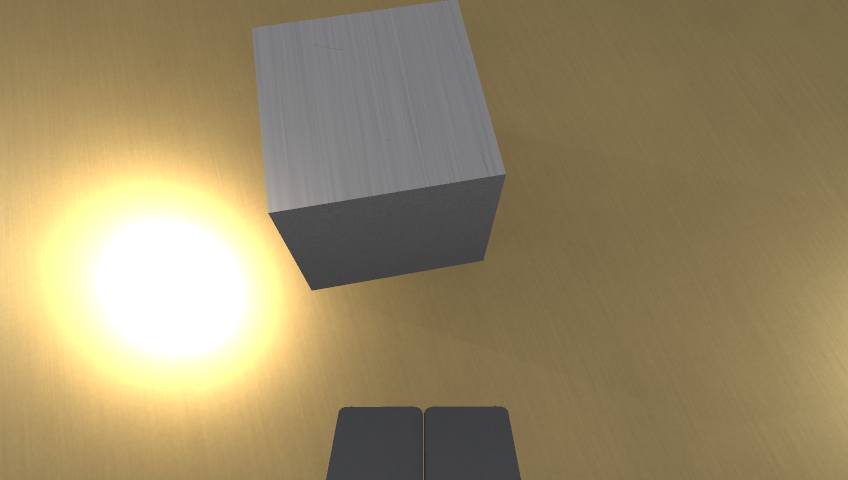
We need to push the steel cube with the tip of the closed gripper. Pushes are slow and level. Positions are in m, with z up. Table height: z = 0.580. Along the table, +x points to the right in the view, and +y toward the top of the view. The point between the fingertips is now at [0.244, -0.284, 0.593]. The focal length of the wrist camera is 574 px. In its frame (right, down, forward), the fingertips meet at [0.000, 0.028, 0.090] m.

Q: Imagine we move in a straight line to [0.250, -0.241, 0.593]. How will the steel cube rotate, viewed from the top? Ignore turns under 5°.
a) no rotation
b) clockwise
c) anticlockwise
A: c

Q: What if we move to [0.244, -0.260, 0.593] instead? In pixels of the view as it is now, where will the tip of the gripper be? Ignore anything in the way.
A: [423, 274]
